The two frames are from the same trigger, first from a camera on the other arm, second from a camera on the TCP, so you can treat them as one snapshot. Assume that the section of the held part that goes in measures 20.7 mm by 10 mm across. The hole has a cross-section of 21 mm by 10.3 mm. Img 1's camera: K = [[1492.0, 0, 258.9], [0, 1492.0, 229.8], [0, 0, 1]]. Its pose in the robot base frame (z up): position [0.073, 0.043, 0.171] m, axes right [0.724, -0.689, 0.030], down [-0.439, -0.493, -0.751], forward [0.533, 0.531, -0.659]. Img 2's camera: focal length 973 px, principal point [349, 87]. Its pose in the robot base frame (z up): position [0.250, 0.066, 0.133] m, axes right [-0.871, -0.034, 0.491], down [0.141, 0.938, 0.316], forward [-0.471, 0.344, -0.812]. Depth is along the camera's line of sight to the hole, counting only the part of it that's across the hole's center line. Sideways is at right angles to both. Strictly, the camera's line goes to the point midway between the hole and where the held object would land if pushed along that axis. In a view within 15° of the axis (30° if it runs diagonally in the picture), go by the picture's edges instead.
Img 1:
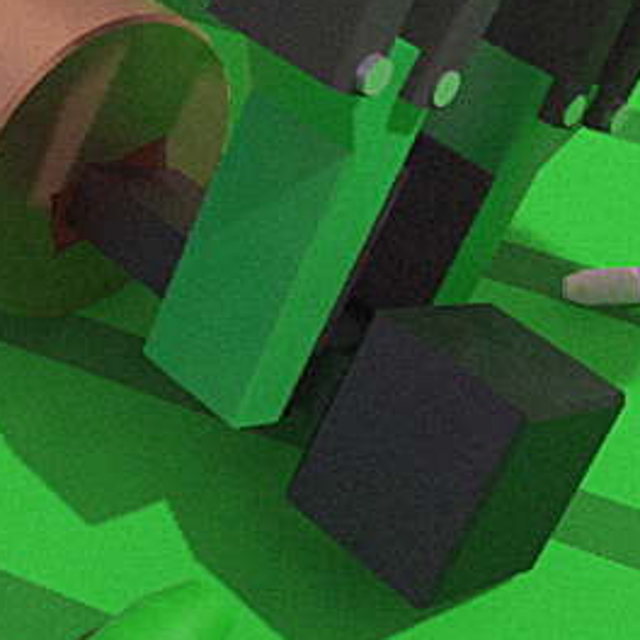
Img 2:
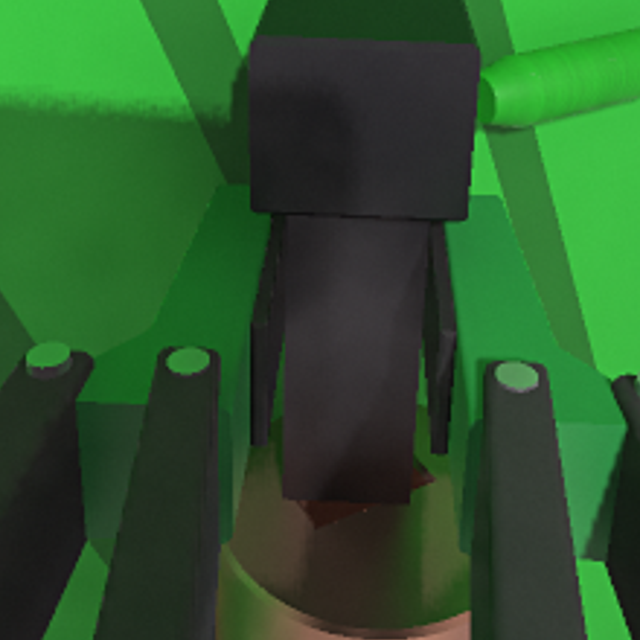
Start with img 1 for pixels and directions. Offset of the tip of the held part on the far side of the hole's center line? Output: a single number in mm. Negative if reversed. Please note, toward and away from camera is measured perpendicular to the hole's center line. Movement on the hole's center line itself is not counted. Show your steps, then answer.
Img 1: tip at [120, 193], hole at [110, 195]
Img 2: tip at [347, 480], hole at [359, 479]
Let g be the gap along the axis, d the offset away from img 1's camera, and s the offset downward in img 1
s ≈ -1.1 mm
In img 1 it looks 1.2 mm out along the axis: 0.79 g + 0.61 d = 1.2
In img 2 it looks -2.0 mm across the axis (right is positive): -0.93 d + 0.37 s = -2.0
Solving: g = 0.2 mm, d = 1.7 mm
Final answer: 1.7

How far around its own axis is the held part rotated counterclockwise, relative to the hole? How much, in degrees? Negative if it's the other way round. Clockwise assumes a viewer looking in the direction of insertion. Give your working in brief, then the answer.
Across its tip, its midline runs from [108, 221] to [132, 165]
Matched to the hole, that would run from [121, 218] to [119, 168]
So it's rolled about 31° clockwise
Final answer: -31

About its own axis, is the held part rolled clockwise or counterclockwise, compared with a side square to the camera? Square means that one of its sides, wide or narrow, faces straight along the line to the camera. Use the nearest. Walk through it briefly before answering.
Across its tip, its midline runs from [108, 221] to [132, 165]
Square to the camera, that would run from [101, 219] to [140, 168]
So it's rolled about 23° counterclockwise
Final answer: counterclockwise
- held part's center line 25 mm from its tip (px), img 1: [230, 276]
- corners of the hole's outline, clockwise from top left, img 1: [53, 198], [161, 140], [162, 191], [57, 250]
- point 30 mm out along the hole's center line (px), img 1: [243, 295]
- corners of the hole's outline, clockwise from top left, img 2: [289, 480], [396, 441], [428, 478], [317, 523]
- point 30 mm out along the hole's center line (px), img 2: [366, 326]
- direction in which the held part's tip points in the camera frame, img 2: [-0.03, 0.94, 0.34]
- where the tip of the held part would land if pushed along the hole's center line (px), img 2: [347, 480]
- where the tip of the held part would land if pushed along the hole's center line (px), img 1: [120, 193]
